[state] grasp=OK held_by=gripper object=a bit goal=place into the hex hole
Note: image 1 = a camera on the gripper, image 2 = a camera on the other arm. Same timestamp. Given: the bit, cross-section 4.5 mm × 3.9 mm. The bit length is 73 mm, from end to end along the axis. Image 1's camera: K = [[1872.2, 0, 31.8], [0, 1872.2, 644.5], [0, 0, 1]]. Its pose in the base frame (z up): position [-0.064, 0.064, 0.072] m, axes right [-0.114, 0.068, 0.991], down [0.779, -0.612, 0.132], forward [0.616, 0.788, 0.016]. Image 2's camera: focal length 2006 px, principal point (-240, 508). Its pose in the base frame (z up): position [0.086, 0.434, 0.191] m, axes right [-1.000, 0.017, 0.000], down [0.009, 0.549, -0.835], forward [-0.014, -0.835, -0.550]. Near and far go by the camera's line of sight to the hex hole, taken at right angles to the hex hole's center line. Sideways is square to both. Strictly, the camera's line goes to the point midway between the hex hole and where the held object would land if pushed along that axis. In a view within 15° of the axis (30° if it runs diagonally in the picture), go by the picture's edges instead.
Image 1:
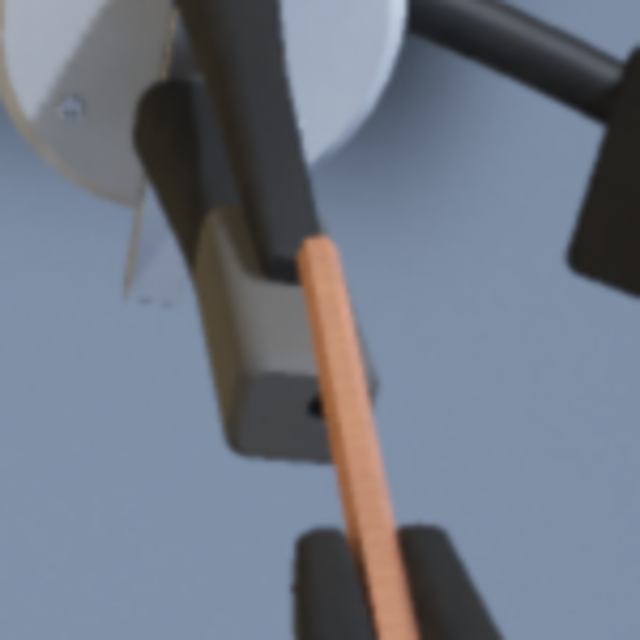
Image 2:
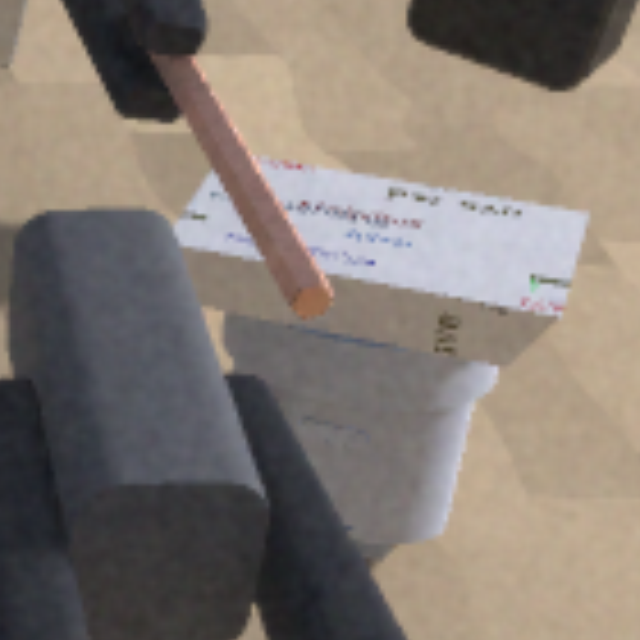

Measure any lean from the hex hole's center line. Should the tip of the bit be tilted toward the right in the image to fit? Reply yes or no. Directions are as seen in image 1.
no
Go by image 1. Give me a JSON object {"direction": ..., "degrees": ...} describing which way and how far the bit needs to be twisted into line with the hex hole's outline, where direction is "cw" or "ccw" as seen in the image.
{"direction": "cw", "degrees": 17}
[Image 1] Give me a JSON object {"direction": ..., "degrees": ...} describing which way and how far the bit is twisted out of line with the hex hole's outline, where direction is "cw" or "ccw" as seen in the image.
{"direction": "ccw", "degrees": 17}
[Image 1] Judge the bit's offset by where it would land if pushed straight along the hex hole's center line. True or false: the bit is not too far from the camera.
True
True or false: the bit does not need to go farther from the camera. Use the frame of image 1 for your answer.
False
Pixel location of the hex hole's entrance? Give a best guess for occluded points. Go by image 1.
(325, 408)
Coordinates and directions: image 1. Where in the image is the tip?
(317, 252)
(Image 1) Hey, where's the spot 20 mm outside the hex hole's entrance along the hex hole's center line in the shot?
(351, 500)
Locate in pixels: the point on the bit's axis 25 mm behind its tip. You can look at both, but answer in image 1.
(340, 373)
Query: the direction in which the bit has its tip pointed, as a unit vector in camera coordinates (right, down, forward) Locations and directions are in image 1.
[0.02, -0.66, 0.75]
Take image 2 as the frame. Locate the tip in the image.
(312, 301)
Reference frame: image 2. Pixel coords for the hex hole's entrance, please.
(105, 258)
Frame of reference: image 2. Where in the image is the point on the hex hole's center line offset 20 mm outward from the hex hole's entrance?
(75, 155)
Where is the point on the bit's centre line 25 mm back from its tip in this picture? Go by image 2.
(243, 181)
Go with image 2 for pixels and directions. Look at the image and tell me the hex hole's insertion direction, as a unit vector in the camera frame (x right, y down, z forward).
[0.02, 0.63, -0.78]
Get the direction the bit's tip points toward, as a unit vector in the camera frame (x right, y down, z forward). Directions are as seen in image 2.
[0.08, 0.60, -0.80]
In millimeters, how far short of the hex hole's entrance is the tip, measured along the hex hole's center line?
1.0 mm
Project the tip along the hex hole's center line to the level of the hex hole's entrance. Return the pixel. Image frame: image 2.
(315, 307)
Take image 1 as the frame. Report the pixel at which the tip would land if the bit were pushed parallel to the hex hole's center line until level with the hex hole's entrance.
(315, 248)
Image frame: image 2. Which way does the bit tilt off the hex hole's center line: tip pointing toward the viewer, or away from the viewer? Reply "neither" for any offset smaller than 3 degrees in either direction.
neither
